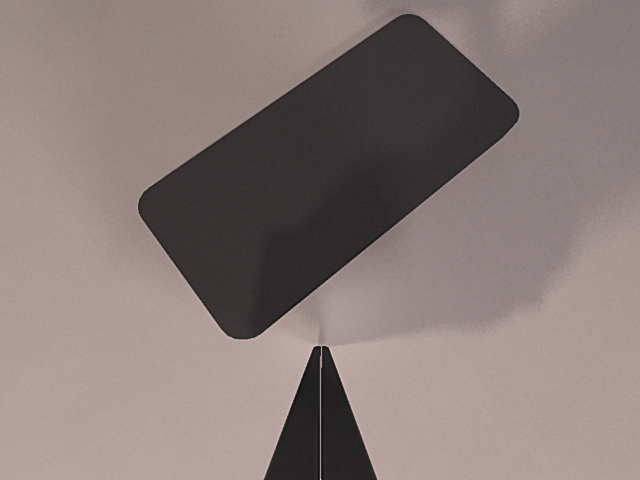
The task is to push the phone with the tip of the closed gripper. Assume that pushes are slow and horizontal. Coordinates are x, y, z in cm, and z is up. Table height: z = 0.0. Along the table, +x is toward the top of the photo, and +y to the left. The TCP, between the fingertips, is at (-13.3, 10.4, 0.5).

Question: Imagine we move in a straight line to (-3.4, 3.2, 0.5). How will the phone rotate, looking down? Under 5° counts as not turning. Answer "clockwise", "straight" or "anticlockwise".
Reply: anticlockwise
